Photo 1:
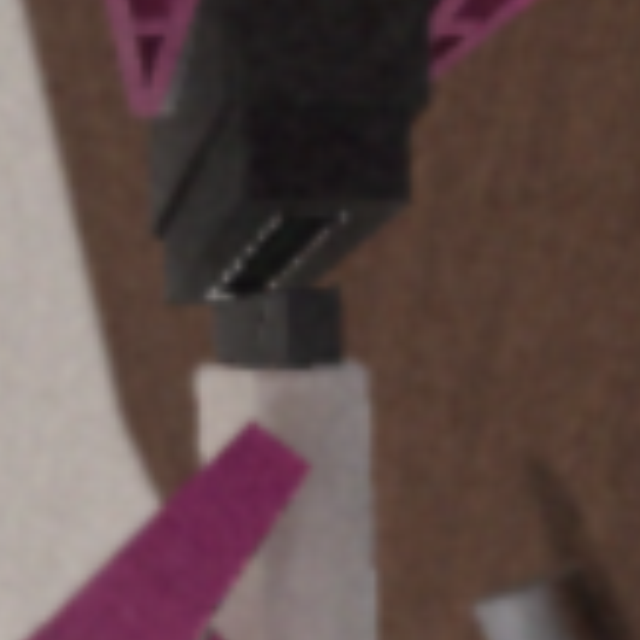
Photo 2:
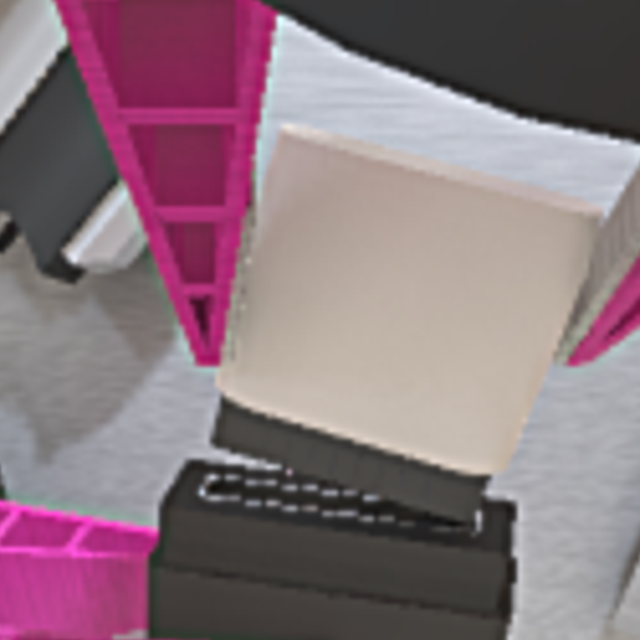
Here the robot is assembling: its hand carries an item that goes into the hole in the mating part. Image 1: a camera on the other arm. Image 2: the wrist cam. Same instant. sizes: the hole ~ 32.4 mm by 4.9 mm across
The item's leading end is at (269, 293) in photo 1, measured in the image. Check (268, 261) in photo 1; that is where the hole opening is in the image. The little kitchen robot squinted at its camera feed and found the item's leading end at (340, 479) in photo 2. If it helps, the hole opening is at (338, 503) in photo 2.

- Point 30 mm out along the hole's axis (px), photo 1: (271, 578)
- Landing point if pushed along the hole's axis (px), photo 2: (338, 503)
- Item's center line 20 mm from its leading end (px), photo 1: (278, 503)

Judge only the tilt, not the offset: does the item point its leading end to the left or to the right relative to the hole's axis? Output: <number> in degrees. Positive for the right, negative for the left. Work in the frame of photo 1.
-2
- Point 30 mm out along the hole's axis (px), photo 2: (368, 242)
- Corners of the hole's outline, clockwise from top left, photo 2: (212, 477), (477, 512), (474, 531), (202, 494)

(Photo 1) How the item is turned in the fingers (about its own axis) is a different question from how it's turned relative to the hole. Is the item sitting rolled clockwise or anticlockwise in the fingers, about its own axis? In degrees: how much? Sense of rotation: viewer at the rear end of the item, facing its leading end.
17 degrees clockwise

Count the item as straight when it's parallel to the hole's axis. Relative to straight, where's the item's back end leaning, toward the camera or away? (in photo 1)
It's leaning away from the camera.

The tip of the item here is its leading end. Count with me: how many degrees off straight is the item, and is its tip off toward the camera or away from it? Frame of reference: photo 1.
11 degrees, toward the camera.
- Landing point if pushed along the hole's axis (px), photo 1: (268, 261)
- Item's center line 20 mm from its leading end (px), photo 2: (394, 310)
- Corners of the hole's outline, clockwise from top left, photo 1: (283, 214), (343, 214), (257, 297), (211, 297)

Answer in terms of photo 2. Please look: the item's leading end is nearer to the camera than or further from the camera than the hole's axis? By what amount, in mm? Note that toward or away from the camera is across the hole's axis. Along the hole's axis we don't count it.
0.0 mm
